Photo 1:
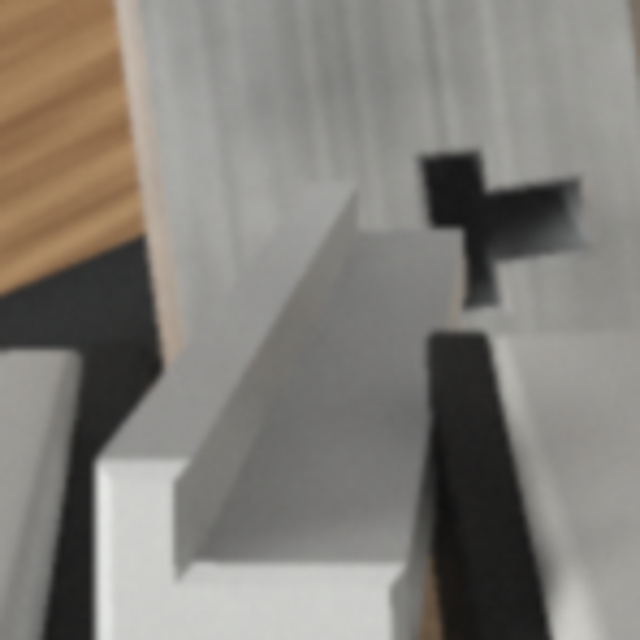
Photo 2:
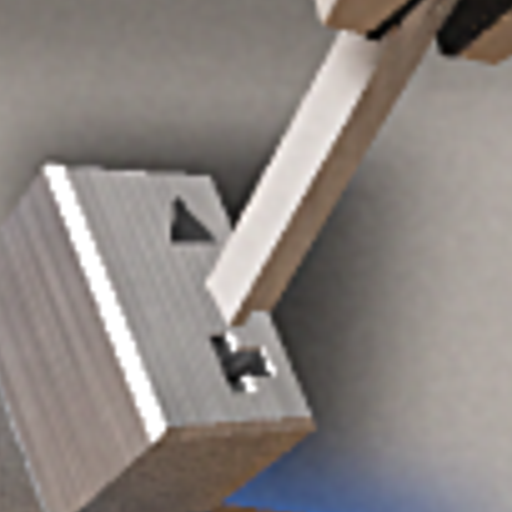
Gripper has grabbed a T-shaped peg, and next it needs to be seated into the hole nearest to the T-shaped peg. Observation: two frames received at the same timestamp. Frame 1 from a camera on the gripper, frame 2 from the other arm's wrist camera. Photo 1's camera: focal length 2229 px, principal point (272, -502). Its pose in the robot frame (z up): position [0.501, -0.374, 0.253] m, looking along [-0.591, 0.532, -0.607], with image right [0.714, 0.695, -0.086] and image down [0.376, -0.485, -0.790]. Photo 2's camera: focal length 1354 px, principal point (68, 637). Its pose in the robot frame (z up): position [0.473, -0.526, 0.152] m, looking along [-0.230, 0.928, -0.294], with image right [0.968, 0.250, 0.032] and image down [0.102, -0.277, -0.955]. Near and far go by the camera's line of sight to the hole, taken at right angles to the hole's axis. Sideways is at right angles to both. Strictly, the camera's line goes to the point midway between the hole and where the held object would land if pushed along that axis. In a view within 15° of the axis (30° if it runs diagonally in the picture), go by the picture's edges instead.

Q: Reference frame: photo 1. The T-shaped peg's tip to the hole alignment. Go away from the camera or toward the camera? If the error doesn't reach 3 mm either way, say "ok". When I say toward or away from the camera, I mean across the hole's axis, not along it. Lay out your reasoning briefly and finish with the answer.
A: Photo 1: tip at (389, 258), hole at (509, 227)
Photo 2: tip at (240, 306), hole at (245, 361)
Let g be the gap along the axis, d the offset away from photo 1's camera, and s the offset to the right in photo 1
s ≈ -7.3 mm
In photo 1 it looks -1.2 mm out along the axis: 0.33 g + 0.94 d + 0.07 s = -1.2
In photo 2 it looks 4.7 mm out along the axis: 0.78 g - 0.18 d + 0.6 s = 4.7
Solving: g = 10.6 mm, d = -4.5 mm
Final answer: away

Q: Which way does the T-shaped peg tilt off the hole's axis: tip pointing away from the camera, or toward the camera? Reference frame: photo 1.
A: away

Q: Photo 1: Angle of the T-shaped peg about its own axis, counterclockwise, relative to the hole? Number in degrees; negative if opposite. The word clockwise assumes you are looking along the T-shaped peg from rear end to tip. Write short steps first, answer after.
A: Across its tip, its midline runs from (323, 259) to (455, 257)
Matched to the hole, that would run from (323, 266) to (455, 250)
So it's rolled about 6° clockwise
Final answer: -6

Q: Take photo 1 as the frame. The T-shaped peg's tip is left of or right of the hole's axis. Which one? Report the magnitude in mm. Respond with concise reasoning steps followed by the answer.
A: Tip at (389, 258), hole at (509, 227)
Gap along the axis ≈ 10.7 mm
Pushed straight in, it lands at (374, 199)
Its miss has a component of 118.4 px left
Scale that way ≈ 16.17 px/mm
Offset = 118.4 / 16.17 = 7.3 mm
Final answer: left, 7.3 mm

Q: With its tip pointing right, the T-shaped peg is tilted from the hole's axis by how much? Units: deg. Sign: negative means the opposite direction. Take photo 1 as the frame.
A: 4
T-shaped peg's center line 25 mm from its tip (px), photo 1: (359, 337)
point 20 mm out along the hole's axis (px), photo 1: (562, 350)
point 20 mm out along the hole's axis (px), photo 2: (327, 286)
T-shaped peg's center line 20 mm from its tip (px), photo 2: (302, 198)
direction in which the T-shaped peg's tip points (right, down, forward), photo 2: [-0.32, 0.53, 0.79]
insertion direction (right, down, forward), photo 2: [-0.49, 0.38, 0.79]
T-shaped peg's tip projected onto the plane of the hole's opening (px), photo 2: (199, 346)

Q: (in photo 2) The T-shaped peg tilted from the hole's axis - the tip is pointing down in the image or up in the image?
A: down
